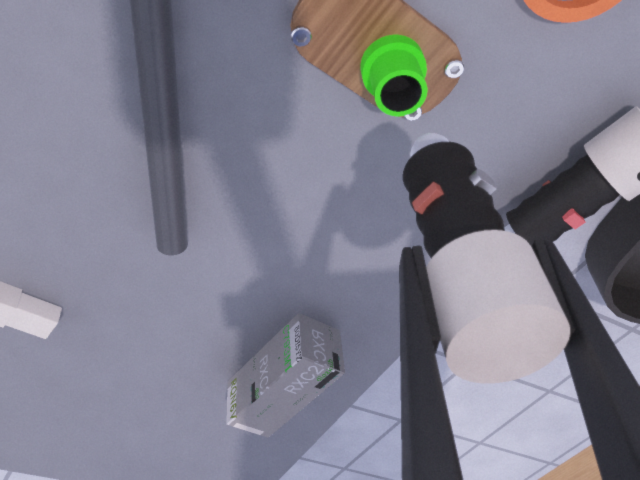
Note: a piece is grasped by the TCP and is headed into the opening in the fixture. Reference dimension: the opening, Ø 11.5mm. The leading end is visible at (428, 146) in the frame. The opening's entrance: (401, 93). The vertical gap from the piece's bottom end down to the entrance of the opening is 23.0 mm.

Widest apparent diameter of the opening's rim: 43 px
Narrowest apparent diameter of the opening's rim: 35 px
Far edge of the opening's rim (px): (406, 110)
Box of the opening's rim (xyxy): [380, 75, 421, 111]
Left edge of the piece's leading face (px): (413, 152)
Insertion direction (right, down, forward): [-0.08, -0.68, 0.73]
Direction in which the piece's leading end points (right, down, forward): [-0.11, -0.68, 0.72]
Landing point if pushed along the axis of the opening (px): (412, 97)
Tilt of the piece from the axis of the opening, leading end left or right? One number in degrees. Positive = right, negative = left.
-2
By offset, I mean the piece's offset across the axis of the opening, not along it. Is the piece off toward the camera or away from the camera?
away from the camera
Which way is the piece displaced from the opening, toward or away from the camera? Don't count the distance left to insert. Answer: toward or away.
away
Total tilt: 2°
